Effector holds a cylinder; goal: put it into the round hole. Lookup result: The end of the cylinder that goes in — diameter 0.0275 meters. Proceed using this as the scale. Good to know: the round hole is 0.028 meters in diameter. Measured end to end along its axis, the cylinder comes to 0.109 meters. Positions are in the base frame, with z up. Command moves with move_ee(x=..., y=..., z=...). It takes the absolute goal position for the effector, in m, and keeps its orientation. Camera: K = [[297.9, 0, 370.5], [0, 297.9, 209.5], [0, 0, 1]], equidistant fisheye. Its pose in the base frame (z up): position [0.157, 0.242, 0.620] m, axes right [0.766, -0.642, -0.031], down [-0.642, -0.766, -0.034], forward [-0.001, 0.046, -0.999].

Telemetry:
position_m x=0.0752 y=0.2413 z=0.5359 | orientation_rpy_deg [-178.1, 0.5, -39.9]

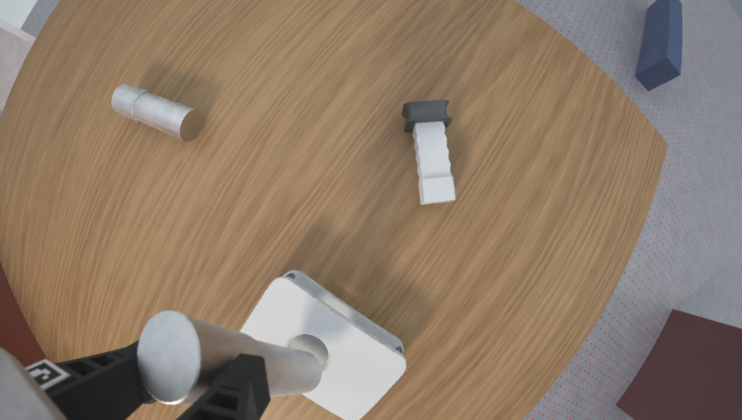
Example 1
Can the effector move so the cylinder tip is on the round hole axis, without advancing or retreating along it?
move_ee(x=0.0777, y=0.2442, z=0.5359)
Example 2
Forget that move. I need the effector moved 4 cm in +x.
move_ee(x=0.1152, y=0.2413, z=0.5359)
